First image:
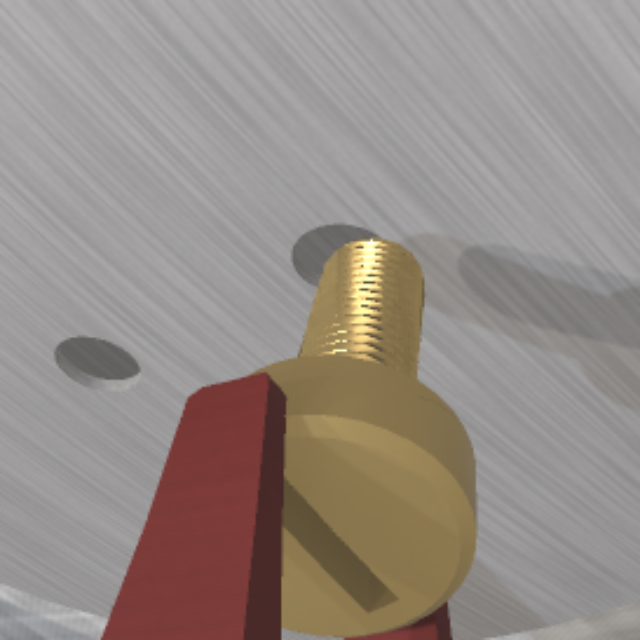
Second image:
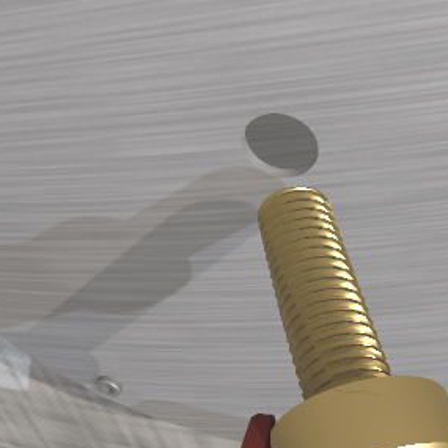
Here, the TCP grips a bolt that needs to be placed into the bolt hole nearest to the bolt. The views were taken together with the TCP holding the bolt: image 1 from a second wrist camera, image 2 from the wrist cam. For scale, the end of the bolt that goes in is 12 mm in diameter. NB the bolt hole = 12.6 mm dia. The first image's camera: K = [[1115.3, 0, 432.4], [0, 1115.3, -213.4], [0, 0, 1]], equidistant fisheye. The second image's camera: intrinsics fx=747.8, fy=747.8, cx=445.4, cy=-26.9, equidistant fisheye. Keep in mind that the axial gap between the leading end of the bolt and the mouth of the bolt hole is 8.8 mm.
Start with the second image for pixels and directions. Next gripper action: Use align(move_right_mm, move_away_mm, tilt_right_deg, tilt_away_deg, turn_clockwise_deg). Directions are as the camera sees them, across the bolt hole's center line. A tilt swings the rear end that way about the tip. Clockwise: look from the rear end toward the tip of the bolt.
align(-5.0, -5.0, -22, -1, 0)
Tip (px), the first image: (373, 281)
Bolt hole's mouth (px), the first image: (342, 260)
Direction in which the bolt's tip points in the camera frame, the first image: [0.03, 0.00, 1.00]
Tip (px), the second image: (293, 211)
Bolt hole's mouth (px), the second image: (280, 146)
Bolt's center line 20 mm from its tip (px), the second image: (323, 312)
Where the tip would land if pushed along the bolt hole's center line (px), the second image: (302, 178)
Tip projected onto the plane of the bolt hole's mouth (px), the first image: (376, 229)
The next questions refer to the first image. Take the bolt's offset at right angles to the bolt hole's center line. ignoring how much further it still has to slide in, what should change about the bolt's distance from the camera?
make it farther
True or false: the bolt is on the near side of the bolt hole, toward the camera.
True
